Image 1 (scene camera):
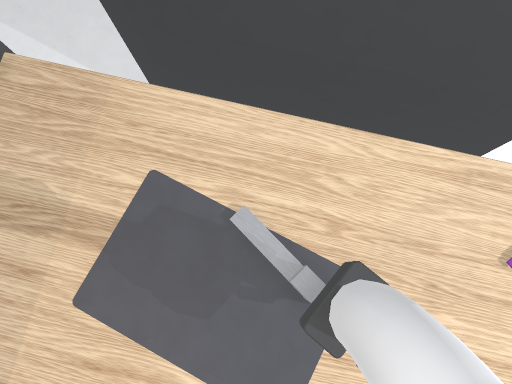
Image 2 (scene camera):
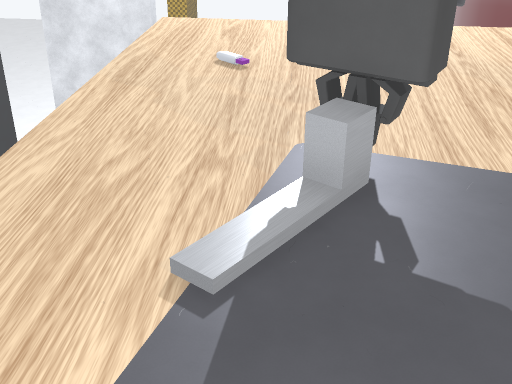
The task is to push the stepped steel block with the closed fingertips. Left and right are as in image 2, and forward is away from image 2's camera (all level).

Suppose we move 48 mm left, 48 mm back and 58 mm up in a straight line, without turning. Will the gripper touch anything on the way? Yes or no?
Yes
